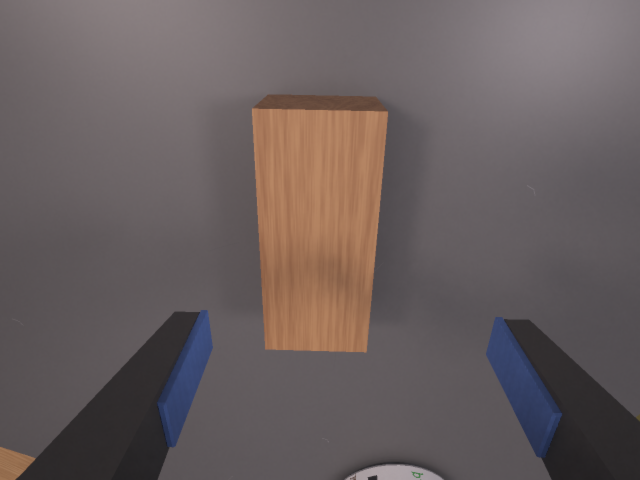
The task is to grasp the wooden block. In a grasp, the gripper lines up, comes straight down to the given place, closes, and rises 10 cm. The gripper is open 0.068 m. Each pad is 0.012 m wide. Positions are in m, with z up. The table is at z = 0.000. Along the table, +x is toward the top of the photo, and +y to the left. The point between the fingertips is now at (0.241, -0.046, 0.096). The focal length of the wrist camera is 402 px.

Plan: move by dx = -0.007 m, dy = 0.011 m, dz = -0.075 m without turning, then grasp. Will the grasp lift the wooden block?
Yes

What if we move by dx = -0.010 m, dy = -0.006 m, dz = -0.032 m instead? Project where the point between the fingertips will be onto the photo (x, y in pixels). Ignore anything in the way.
(361, 292)

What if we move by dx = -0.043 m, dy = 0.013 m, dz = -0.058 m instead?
(309, 324)

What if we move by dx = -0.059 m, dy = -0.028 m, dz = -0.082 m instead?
(395, 319)
